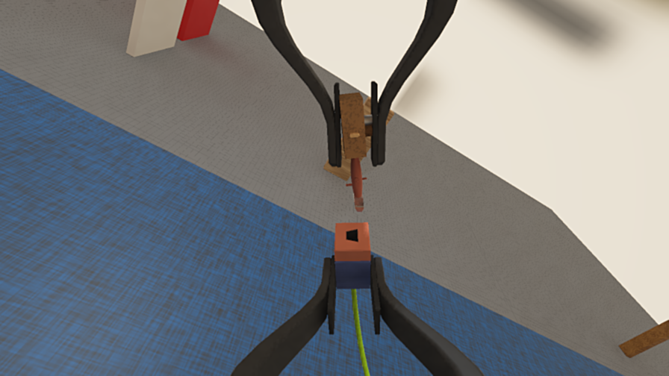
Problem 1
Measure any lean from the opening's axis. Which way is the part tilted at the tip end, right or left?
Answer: Right
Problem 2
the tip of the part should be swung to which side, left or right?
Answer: left
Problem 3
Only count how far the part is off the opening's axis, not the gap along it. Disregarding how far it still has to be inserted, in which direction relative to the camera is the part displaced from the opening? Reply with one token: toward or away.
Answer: away
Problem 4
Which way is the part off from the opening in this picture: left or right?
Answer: right
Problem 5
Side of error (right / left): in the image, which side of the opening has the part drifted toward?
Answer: Right
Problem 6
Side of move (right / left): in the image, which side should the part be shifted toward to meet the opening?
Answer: Left
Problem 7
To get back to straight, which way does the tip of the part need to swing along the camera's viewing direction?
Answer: Away from the camera
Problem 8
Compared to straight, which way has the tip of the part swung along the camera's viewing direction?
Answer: Toward the camera
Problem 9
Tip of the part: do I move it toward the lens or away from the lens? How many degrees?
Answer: Away from the lens, 6°
